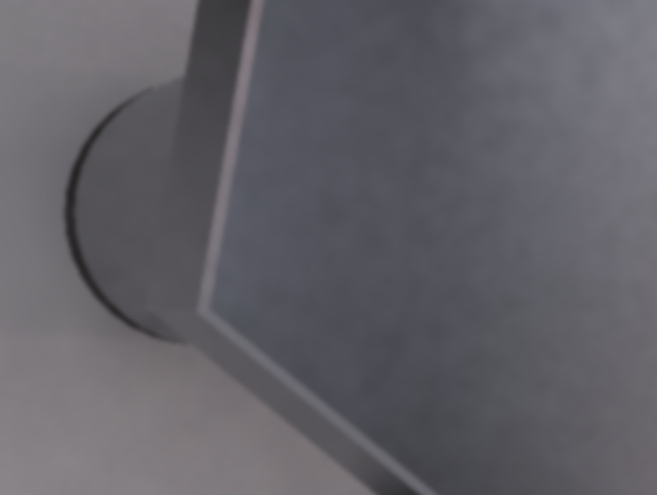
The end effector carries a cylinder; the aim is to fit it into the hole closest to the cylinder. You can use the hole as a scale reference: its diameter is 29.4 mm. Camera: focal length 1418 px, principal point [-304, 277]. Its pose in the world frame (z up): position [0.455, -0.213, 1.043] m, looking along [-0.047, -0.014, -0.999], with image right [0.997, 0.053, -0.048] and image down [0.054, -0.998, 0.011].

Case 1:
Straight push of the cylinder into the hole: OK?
Yes. It's lined up and straight, so push it straight in.
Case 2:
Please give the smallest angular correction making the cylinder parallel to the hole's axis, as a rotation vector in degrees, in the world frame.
[0, 0, 0]
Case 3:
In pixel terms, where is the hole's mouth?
[198, 212]
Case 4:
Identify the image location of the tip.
[212, 210]
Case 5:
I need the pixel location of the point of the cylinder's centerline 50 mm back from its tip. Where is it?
[425, 185]
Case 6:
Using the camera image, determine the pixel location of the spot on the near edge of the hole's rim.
[65, 227]
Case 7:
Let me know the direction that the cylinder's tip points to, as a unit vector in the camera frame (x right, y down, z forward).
[0.06, -0.01, 1.00]
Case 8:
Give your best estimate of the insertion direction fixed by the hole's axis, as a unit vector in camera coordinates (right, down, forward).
[0.05, -0.01, 1.00]
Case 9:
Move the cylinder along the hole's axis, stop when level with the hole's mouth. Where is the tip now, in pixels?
[196, 212]
